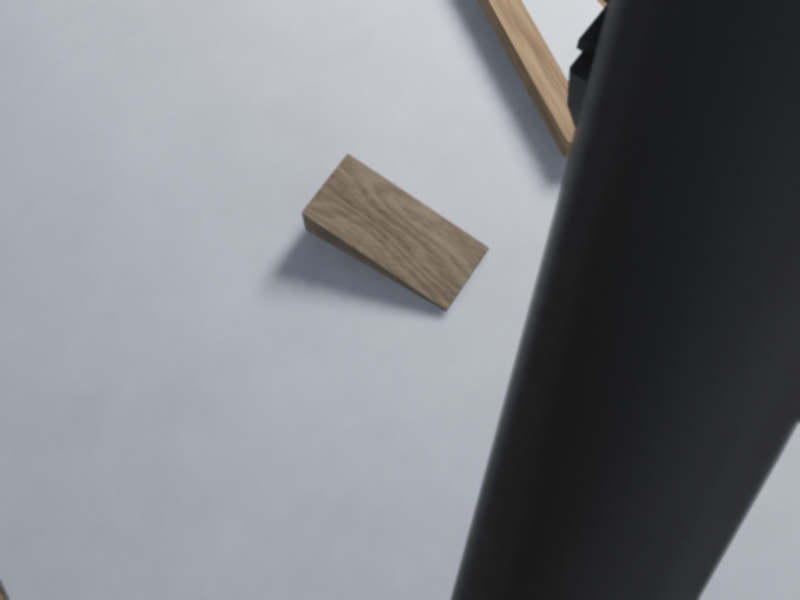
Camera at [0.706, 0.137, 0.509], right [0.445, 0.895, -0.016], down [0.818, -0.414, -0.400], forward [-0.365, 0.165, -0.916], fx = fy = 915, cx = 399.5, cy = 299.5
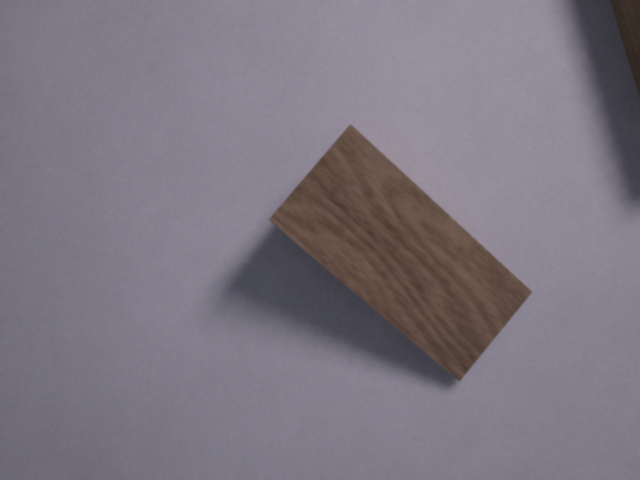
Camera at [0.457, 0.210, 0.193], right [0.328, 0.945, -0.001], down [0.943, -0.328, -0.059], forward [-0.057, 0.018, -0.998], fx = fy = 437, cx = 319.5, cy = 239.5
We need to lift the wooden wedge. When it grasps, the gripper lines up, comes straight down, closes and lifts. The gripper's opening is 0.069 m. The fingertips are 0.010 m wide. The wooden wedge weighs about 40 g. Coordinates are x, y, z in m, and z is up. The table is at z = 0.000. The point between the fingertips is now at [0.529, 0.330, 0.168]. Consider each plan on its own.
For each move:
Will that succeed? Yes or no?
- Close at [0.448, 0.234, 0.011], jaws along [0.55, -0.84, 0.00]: Yes
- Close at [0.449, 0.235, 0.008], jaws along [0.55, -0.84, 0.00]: Yes
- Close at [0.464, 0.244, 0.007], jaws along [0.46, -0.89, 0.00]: Yes
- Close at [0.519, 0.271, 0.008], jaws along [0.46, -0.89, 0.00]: No
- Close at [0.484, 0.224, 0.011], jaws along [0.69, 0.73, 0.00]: No
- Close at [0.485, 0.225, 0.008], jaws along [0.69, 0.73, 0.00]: No
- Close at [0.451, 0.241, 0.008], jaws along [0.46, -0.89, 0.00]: Yes
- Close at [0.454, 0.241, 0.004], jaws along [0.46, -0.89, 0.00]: Yes
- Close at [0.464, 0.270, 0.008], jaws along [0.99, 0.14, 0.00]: No
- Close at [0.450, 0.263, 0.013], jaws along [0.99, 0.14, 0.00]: No
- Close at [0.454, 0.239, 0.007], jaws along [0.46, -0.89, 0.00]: Yes
